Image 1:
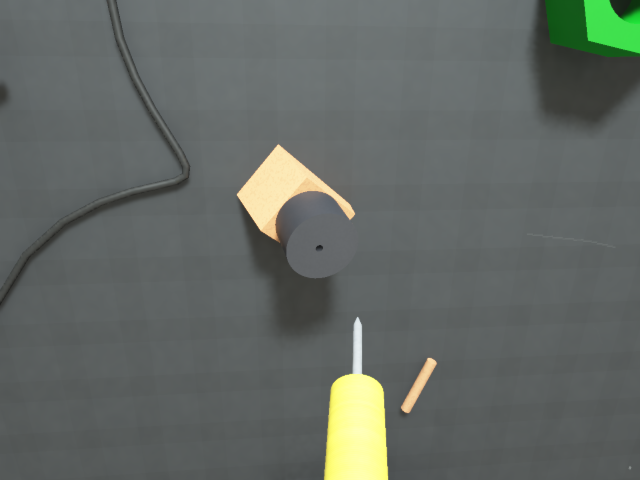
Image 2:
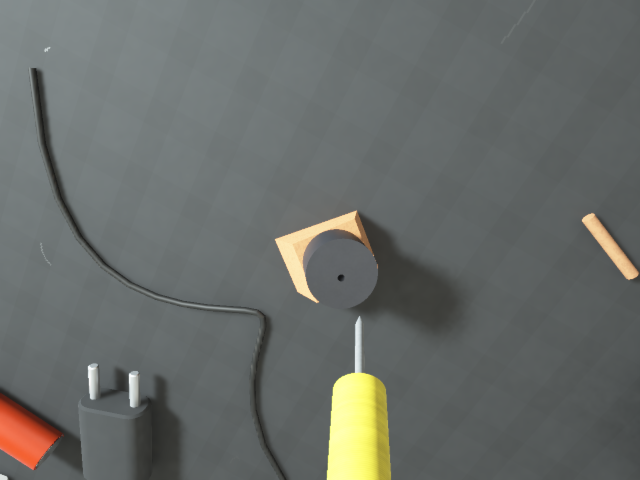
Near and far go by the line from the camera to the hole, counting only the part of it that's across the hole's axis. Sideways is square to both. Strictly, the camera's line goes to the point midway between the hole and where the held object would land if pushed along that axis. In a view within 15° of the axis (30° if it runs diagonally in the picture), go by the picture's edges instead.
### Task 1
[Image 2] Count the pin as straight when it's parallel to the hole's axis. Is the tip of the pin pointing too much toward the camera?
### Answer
Yes
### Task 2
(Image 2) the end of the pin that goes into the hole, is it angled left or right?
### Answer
right
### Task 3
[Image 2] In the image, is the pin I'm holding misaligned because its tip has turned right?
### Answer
Yes
